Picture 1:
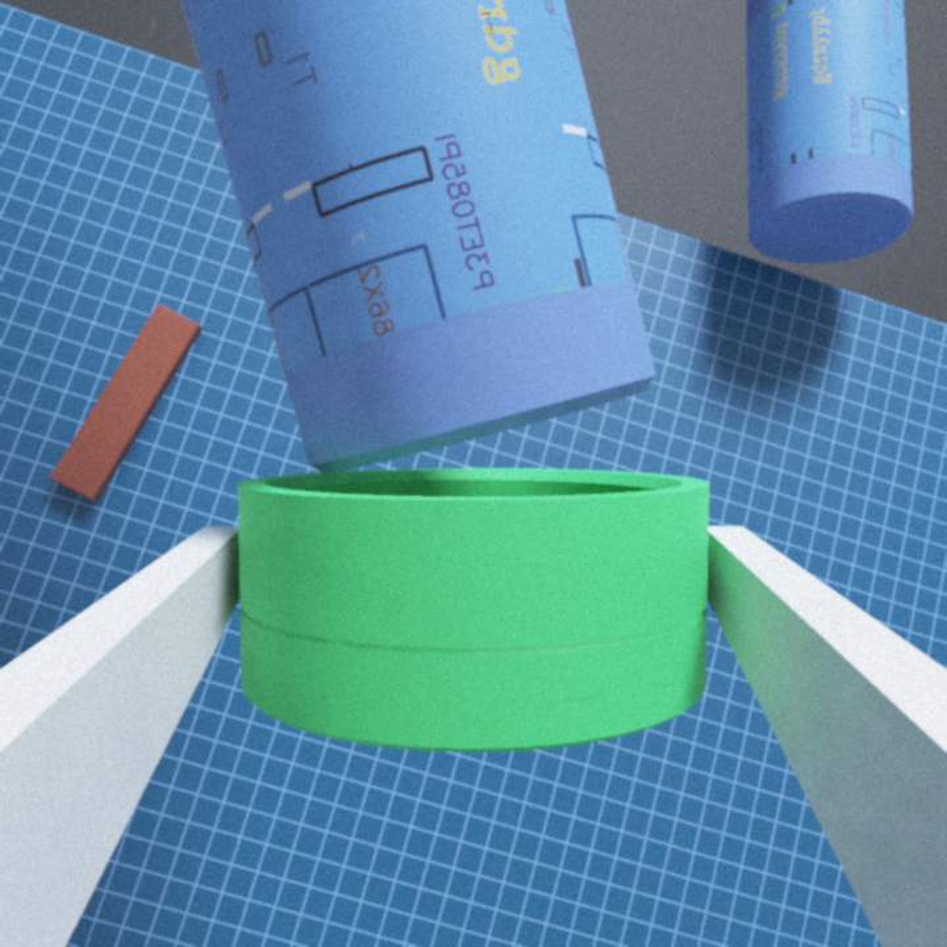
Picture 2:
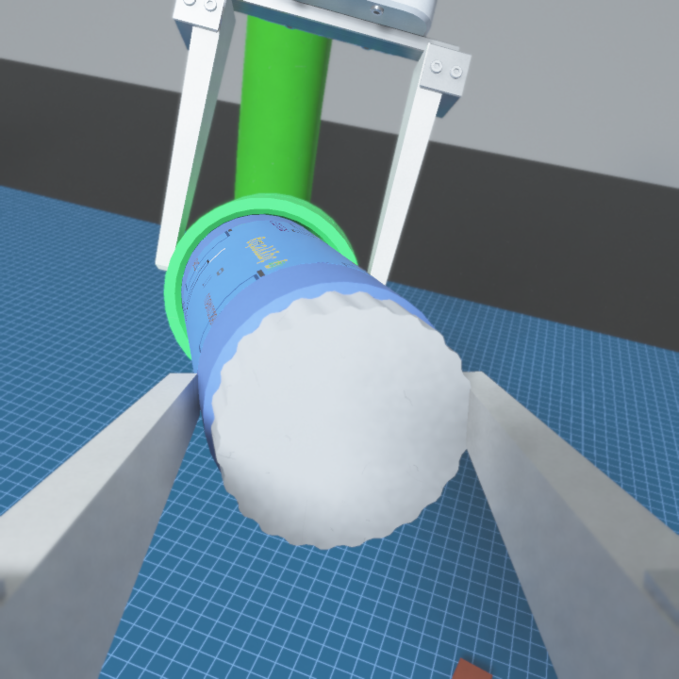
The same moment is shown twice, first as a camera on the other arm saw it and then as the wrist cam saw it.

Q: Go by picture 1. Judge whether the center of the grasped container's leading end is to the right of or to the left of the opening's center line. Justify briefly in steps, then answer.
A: Leading end at (484, 431), opening at (473, 480)
Gap along the axis ≈ 8.4 mm
Pushed straight in, it lands at (484, 482)
Its miss has a component of 11.2 px to the right
Scale that way ≈ 5.89 px/mm
Offset = 11.2 / 5.89 = 1.9 mm
So: right

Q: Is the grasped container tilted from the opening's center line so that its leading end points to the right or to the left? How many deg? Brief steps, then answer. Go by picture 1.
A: Leading end at (484, 431)
50 mm back along its center line: (407, 135)
If it were straight, that would be at (484, 125)
The difference has a component of 77.4 px to the left
At about 6.12 px/mm, that's 77.4 / 6.12 = 12.6 mm
Its back end leans asin(12.6 / 50) = 15° that way, so its leading end points to the right
So: right, 15°

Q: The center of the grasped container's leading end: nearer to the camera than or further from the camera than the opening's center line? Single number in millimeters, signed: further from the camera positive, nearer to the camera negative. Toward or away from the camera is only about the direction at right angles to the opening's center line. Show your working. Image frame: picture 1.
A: Picture 1: leading end at (484, 431), opening at (473, 480)
Picture 2: leading end at (260, 291), opening at (264, 299)
Let g be the gap along the axis, d the offset away from picture 1's camera, and s the offset to the right in picture 1
s ≈ 1.9 mm
In picture 1 it looks 8.1 mm out along the axis: 1.0 g + 0.06 d = 8.1
In picture 2 it looks -2.1 mm out along the axis: 0.23 g + 0.96 d + 0.17 s = -2.1
Solving: g = 8.4 mm, d = -4.5 mm
So: -4.5

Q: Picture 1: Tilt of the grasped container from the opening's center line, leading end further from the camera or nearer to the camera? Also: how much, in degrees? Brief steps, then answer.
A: If it were straight, the grasped container would be seen about 89° from end-on
It's seen about 89° from end-on
Its back end leans 89 - 89 = 0°
So: 0°
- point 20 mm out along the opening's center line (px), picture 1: (473, 363)
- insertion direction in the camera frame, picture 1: [0.00, 1.00, 0.06]
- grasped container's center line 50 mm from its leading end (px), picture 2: (285, 330)
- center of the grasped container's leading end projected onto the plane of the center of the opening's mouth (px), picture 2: (262, 287)
